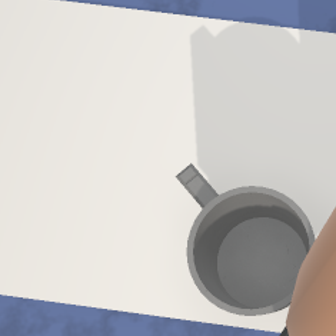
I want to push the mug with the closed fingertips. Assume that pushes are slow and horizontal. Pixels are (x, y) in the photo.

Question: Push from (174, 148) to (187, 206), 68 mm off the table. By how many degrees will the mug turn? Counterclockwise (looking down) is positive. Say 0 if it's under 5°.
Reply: 15
